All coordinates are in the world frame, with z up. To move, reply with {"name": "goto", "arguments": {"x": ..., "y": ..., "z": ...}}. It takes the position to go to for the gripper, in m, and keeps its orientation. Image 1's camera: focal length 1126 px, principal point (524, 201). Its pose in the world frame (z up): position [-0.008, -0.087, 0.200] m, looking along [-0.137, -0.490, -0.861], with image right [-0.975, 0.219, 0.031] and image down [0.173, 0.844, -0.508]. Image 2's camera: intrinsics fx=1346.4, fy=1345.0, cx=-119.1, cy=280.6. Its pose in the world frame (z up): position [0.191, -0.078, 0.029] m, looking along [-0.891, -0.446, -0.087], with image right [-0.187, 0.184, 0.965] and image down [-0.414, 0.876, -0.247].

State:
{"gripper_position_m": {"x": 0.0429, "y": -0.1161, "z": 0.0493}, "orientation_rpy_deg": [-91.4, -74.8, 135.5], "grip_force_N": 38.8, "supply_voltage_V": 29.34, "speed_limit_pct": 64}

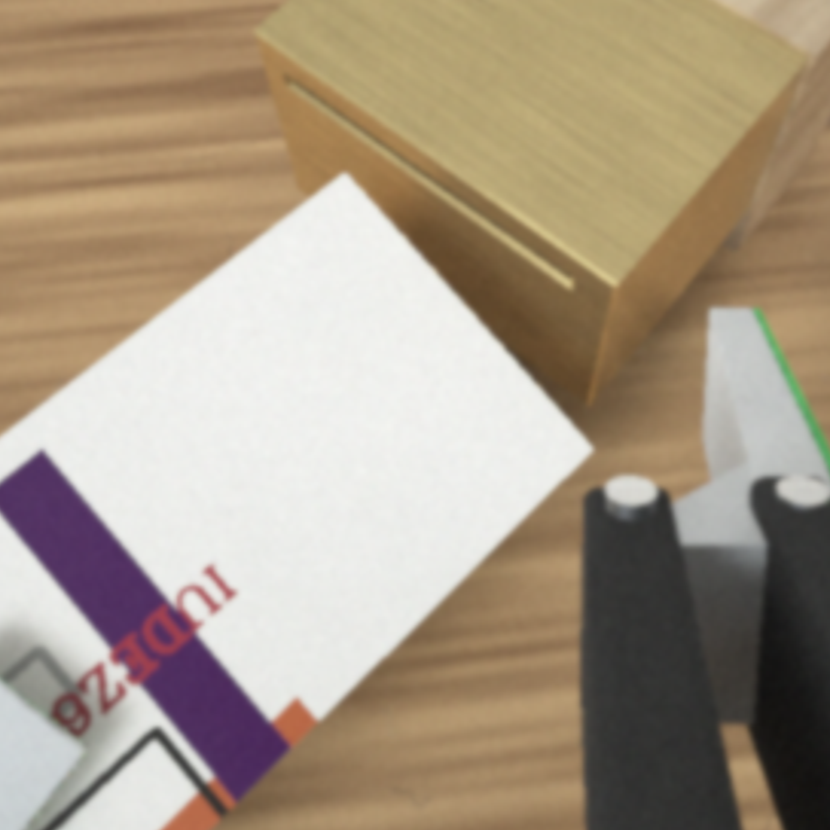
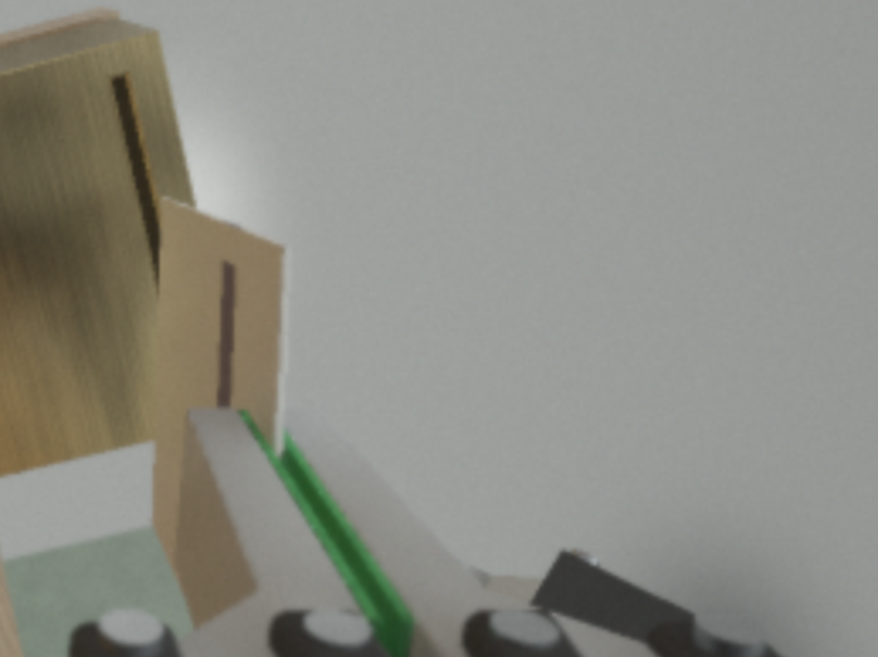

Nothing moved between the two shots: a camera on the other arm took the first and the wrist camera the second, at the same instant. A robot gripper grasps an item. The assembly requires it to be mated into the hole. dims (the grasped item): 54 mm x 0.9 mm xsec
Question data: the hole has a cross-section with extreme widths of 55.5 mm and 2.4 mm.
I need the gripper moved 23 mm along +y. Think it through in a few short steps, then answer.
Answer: Now at {"x": 0.0429, "y": -0.1161, "z": 0.0493}
Move by {"x": 0.0000, "y": 0.0230, "z": 0.0000}
x: 0.0429 + 0.0000 = 0.0429
y: -0.1161 + 0.0230 = -0.0931
z: 0.0493 + 0.0000 = 0.0493
Answer: {"name": "goto", "arguments": {"x": 0.0429, "y": -0.0931, "z": 0.0493}}
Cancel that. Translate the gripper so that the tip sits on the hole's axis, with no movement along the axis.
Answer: {"name": "goto", "arguments": {"x": 0.0541, "y": -0.1298, "z": 0.0544}}
